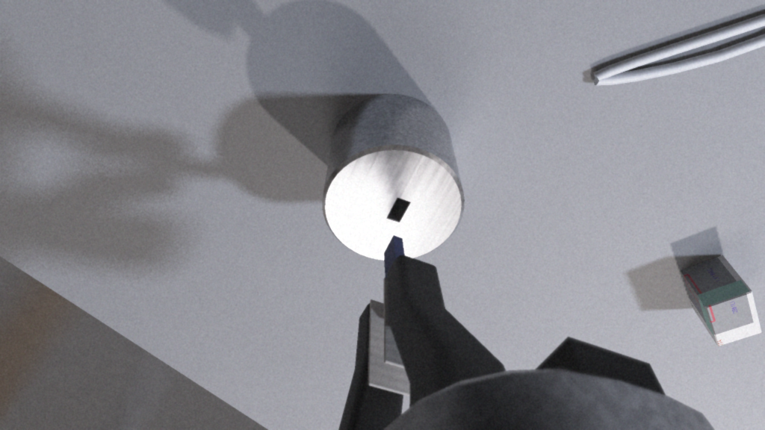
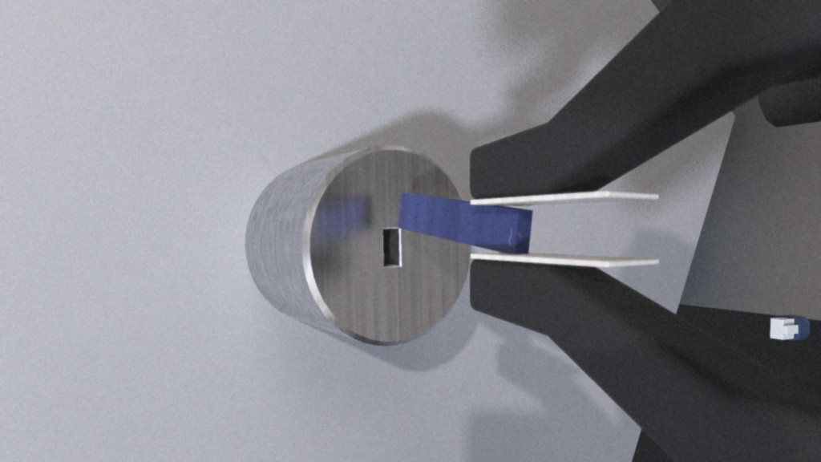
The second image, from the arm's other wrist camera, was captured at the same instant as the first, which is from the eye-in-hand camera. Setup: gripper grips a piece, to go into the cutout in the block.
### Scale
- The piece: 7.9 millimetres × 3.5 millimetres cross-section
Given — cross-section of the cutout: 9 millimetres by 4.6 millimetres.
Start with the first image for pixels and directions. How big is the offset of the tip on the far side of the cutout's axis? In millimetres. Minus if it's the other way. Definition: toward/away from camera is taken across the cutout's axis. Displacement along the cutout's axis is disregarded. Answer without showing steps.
8.5
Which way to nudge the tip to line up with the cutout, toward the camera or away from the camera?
toward
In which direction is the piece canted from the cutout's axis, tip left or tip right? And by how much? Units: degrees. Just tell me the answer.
2° left
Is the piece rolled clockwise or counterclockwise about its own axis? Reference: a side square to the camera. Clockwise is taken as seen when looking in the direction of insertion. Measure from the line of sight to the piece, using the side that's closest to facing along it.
clockwise
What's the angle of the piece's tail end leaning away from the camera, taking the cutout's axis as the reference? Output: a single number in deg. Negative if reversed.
-8
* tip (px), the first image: (393, 245)
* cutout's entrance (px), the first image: (398, 210)
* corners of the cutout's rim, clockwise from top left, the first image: (397, 198), (410, 202), (399, 222), (387, 218)
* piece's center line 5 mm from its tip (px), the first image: (393, 253)
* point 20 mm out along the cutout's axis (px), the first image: (400, 248)
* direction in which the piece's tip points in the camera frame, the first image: [-0.03, -0.48, 0.88]
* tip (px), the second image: (405, 210)
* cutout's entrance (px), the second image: (392, 247)
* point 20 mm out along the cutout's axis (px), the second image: (443, 250)
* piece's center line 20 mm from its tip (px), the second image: (463, 221)
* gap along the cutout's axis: 8.5 mm
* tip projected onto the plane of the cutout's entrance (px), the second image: (385, 211)
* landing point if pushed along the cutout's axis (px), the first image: (392, 230)
